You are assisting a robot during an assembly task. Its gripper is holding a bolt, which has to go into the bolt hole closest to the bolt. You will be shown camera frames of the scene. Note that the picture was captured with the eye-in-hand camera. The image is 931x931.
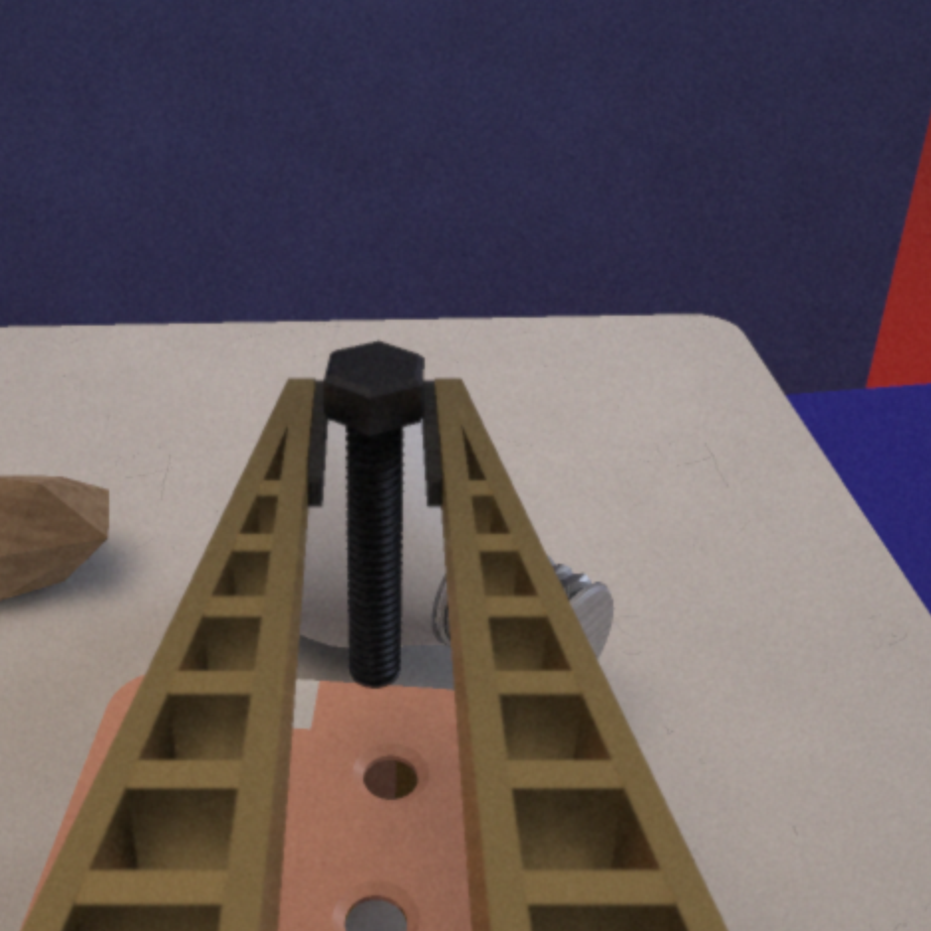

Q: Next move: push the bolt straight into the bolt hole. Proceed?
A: No. Move the bolt 2.6 mm right and 1.7 mm away from the camera. Then push it straight in.
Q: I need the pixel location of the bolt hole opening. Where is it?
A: [390, 772]
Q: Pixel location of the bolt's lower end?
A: [374, 671]
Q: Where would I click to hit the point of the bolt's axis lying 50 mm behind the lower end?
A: [374, 386]
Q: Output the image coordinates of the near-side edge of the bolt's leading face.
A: [374, 689]
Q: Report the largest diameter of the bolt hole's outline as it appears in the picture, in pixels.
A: 55 px
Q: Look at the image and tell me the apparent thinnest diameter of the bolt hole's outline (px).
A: 44 px
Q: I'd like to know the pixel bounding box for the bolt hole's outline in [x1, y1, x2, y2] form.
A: [363, 751, 418, 795]
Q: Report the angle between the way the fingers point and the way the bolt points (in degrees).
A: 90°
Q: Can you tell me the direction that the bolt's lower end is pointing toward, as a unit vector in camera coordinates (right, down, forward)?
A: [0.00, 0.87, 0.49]
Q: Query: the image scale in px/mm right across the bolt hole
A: 6.2
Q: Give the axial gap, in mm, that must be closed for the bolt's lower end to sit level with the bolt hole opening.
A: 23.7 mm
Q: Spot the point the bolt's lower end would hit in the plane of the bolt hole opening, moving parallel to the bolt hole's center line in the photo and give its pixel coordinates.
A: [374, 780]
